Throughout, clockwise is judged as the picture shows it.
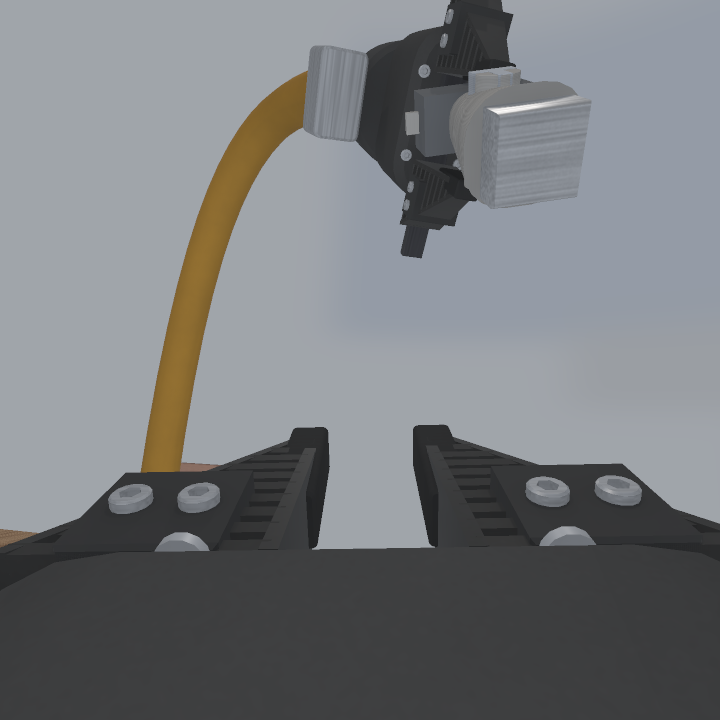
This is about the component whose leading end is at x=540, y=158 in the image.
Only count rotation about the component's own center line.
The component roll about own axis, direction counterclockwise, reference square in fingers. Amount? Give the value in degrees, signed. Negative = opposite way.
17
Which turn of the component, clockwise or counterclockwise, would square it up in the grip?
Clockwise
